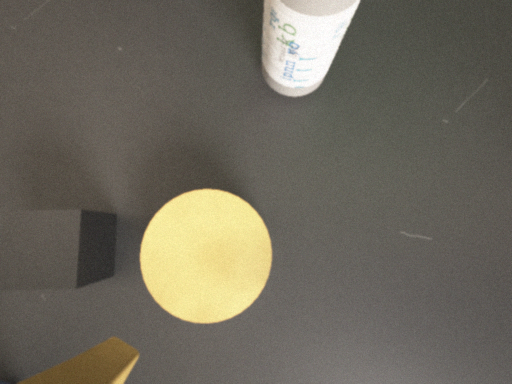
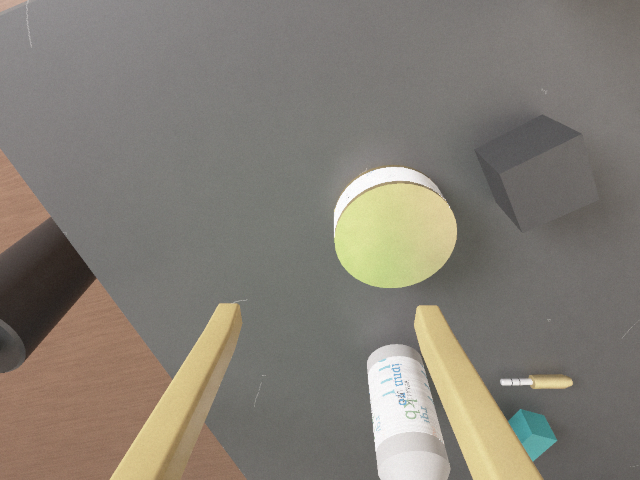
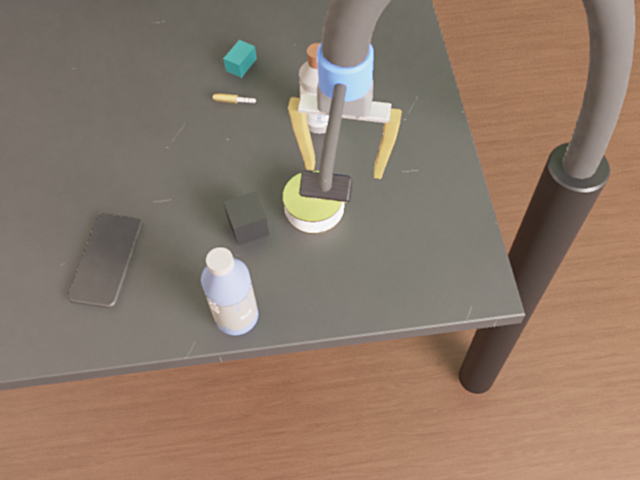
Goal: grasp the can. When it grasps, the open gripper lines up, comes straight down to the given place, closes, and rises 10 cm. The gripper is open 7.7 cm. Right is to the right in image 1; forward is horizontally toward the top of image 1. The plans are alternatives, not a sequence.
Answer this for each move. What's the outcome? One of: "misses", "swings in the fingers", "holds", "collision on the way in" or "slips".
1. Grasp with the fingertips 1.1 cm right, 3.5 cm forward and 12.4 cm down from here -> collision on the way in
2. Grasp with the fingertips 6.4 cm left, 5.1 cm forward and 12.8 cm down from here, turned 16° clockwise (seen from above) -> collision on the way in
